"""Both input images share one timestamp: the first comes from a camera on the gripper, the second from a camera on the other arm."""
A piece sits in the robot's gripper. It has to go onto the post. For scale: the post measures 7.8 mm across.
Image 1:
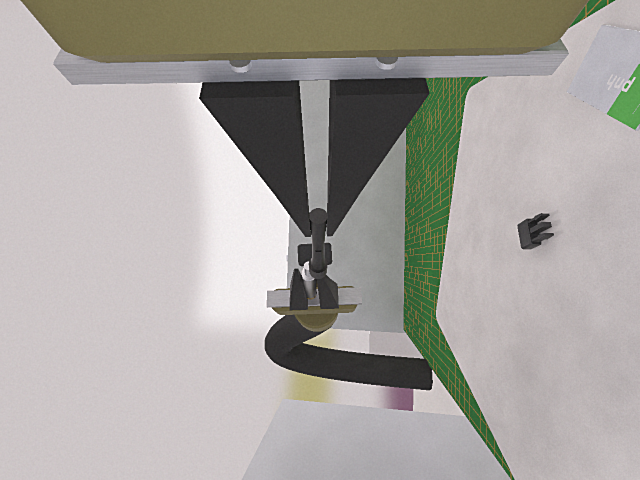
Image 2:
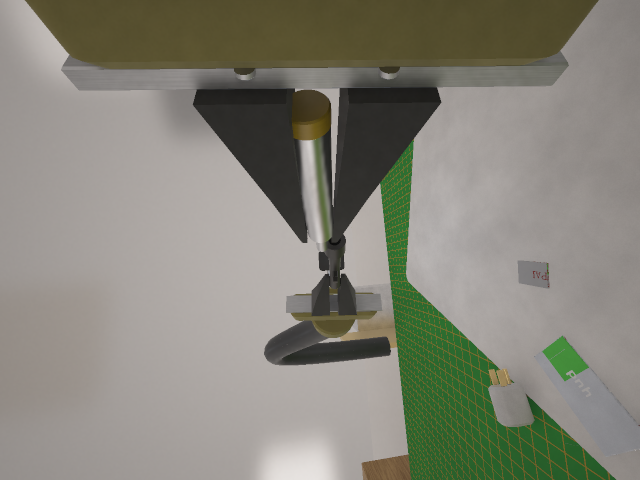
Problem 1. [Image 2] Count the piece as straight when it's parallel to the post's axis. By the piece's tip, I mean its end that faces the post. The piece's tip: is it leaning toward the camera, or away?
away
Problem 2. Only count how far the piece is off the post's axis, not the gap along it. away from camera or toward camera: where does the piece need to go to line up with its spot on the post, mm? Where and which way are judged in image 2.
toward camera, 4.8 mm
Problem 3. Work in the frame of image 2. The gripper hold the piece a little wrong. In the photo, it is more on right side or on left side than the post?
Right side
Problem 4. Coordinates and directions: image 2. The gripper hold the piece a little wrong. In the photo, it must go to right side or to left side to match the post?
Left side
